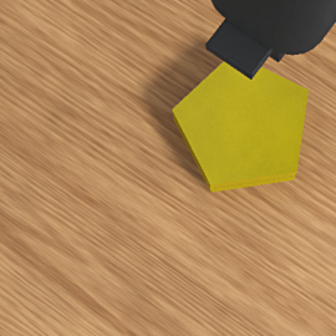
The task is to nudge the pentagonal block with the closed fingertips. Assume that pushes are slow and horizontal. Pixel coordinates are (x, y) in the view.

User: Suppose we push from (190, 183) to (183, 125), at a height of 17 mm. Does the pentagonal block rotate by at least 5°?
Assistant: Yes.
